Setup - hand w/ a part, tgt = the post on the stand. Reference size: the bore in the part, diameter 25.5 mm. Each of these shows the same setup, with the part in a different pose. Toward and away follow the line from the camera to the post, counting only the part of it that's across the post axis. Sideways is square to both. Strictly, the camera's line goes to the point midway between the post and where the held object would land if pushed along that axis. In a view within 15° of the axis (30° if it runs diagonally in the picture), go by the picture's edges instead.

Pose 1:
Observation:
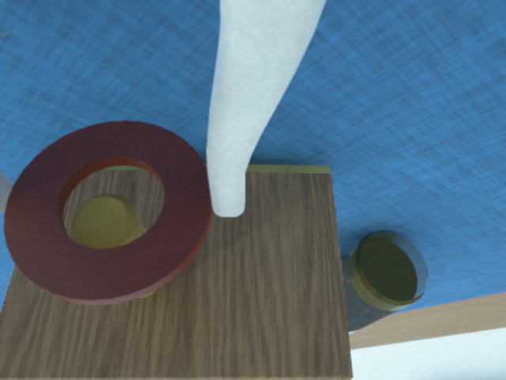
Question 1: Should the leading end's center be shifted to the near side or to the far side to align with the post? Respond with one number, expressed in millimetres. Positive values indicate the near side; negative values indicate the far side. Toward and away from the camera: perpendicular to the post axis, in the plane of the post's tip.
+0.5
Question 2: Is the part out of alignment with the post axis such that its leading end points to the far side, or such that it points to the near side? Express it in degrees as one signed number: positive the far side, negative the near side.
0
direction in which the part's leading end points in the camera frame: [-0.04, 0.50, 0.87]

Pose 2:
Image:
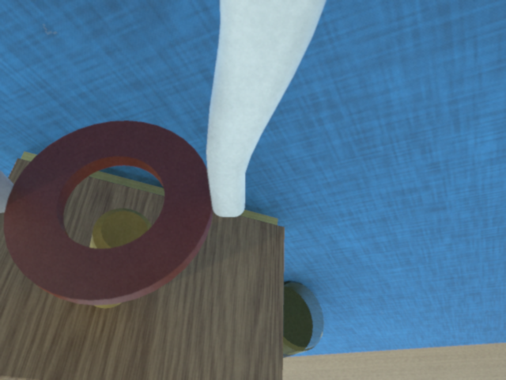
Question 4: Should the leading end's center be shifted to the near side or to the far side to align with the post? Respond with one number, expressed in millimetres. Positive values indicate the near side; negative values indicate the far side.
+0.7
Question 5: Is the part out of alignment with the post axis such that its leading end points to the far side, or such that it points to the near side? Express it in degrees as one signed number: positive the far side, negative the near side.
+6
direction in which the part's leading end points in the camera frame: [-0.04, 0.50, 0.87]

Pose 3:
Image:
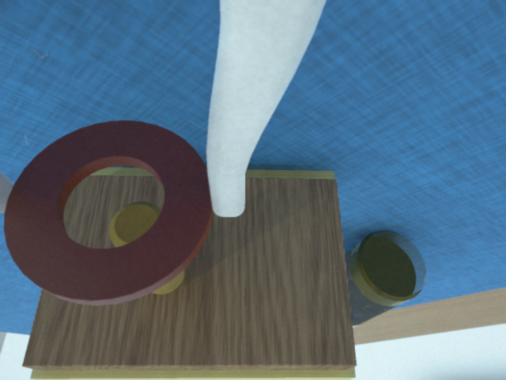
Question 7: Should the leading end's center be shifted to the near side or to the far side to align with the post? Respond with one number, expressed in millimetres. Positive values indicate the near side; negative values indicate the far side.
-0.4
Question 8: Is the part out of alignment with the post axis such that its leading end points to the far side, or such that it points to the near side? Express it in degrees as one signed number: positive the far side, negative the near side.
0
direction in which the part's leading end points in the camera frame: [-0.04, 0.49, 0.87]

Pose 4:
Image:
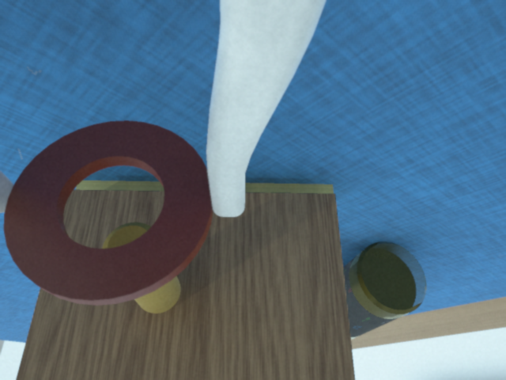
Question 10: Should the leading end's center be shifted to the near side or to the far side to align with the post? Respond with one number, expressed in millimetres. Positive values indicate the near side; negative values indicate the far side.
+4.3
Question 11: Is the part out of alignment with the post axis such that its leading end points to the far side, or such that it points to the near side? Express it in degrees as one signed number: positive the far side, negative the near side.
0
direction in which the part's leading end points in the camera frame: [-0.04, 0.50, 0.87]

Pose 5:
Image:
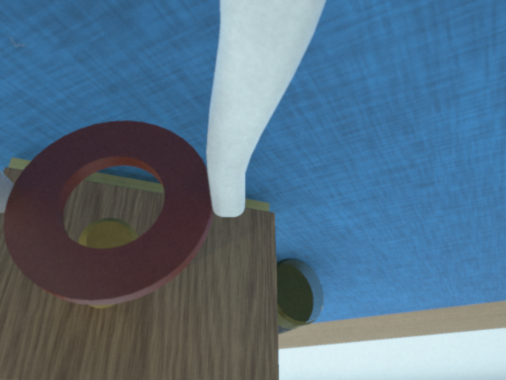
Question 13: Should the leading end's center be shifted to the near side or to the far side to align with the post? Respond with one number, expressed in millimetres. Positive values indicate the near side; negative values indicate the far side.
+2.4
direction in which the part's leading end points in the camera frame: [-0.04, 0.50, 0.87]

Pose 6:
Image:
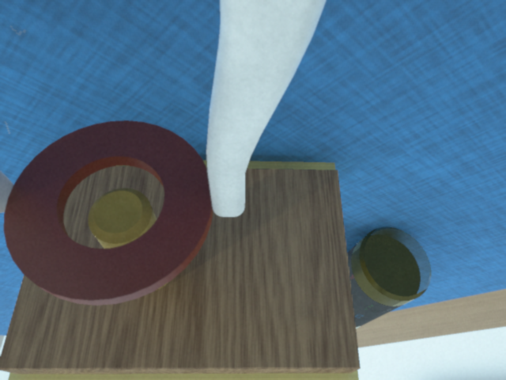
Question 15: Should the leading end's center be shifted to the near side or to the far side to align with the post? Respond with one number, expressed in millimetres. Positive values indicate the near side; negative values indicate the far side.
0.0
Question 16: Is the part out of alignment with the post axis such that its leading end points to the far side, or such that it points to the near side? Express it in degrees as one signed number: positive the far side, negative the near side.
0
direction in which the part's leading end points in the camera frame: [-0.04, 0.50, 0.87]
